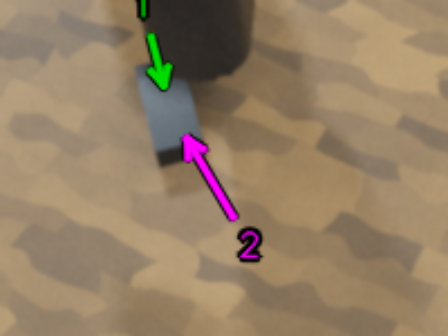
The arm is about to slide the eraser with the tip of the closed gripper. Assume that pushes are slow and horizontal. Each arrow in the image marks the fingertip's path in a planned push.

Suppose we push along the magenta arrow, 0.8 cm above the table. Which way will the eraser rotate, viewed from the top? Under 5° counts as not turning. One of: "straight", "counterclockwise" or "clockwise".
straight
